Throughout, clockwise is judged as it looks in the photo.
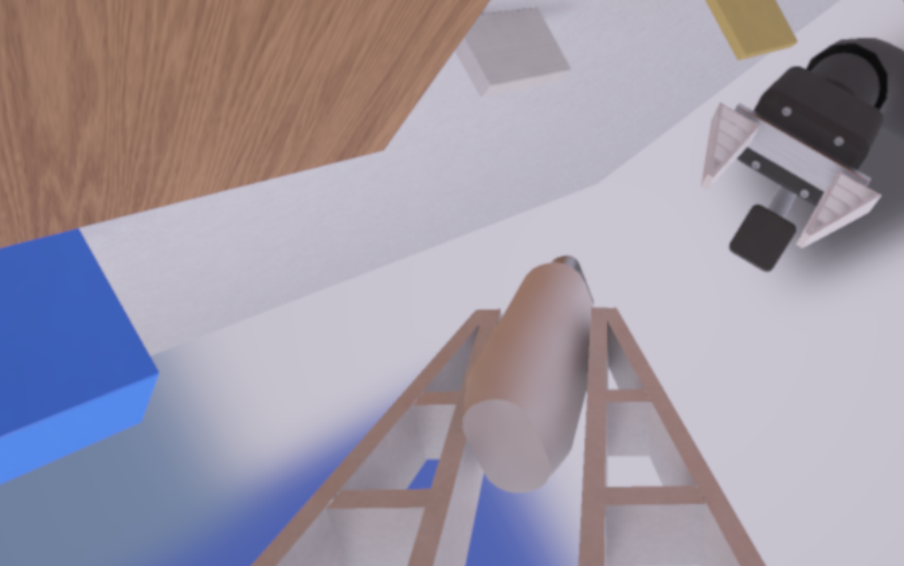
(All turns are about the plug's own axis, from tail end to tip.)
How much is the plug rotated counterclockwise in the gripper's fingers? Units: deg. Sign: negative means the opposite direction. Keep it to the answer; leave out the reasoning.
18

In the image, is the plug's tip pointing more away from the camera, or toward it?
away

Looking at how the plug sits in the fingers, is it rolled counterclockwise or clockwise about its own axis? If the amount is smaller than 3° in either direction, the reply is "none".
counterclockwise
